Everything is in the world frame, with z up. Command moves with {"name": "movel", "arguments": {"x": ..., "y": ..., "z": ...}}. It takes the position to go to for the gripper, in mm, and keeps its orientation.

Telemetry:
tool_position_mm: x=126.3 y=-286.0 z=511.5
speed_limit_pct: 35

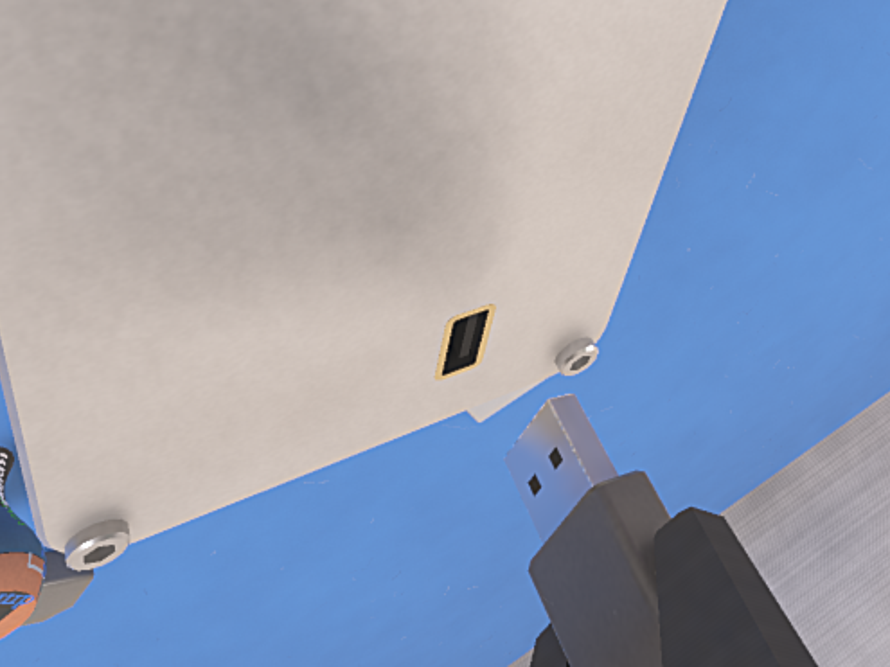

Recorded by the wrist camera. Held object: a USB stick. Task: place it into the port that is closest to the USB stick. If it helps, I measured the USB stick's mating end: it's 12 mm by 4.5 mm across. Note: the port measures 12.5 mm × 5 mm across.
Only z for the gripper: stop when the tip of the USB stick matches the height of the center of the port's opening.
{"name": "movel", "arguments": {"x": 126.3, "y": -286.0, "z": 497.4}}

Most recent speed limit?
35%
